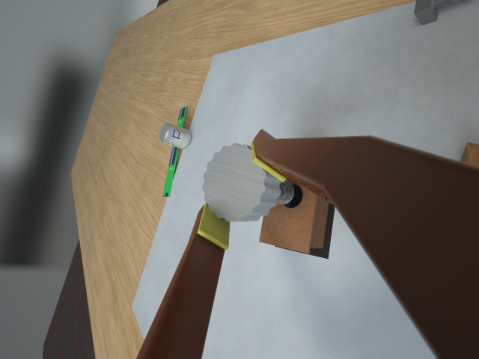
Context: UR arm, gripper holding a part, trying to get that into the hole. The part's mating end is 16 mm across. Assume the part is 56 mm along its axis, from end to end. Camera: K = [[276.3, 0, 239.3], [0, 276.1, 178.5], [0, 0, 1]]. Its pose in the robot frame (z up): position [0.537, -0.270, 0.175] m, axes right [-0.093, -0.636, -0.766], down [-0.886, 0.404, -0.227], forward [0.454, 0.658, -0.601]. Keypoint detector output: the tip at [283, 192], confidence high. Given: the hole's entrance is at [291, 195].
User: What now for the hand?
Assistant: Tilt the part's rear end 4° toward the top of the picture and 4° further from the camera, pivoting on its tip. Then push it straight in.
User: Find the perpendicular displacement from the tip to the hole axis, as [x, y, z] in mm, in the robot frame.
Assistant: [-0.2, 0.3, 0.0]
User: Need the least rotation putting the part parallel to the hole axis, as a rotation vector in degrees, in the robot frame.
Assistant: [0, 6, 1]
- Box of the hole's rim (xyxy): [280, 183, 302, 208]
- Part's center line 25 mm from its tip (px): [263, 188]
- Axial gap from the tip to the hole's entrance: 11.6 mm
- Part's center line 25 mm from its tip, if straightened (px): [262, 184]
